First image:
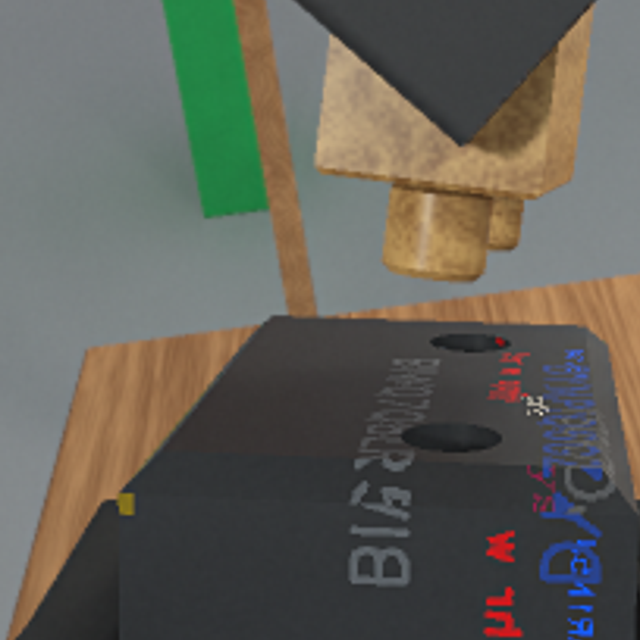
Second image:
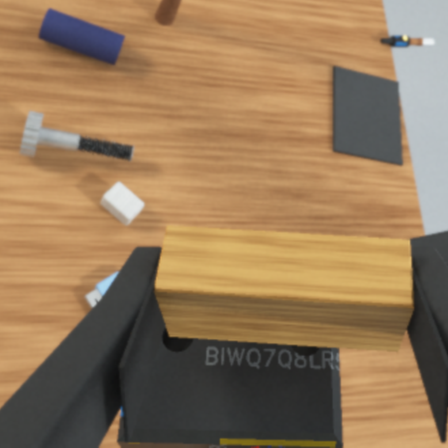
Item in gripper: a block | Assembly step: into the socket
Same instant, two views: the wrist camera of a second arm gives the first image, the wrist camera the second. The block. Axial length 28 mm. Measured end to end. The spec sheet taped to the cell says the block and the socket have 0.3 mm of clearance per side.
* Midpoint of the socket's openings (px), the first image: (462, 384)
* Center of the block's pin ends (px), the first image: (457, 259)
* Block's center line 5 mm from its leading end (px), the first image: (465, 193)
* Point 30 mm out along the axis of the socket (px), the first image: (468, 17)
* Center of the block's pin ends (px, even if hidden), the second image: (285, 324)
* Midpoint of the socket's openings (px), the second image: (242, 338)
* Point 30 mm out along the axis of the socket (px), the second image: (248, 295)
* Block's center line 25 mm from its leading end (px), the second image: (284, 272)
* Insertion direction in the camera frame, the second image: [-0.09, 0.55, 0.83]
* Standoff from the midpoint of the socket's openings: 12.0 mm
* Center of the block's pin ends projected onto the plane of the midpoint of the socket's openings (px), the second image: (280, 339)
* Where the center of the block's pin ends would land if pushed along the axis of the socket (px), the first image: (455, 414)
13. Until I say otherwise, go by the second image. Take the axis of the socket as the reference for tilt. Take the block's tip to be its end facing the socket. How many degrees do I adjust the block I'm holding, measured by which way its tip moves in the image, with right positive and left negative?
-7°
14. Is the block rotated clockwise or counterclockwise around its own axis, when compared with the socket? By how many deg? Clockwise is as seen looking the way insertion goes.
Clockwise, 4 deg
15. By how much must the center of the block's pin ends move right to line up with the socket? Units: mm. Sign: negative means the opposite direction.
-8.7
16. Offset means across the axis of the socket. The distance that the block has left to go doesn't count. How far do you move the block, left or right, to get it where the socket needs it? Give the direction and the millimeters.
8.7 mm left
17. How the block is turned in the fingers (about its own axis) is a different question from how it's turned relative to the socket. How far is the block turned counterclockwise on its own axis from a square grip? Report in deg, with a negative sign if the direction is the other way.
-4
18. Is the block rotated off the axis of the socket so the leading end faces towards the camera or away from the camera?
Towards
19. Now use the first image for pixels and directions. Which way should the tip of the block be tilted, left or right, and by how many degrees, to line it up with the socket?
Right, 6 degrees
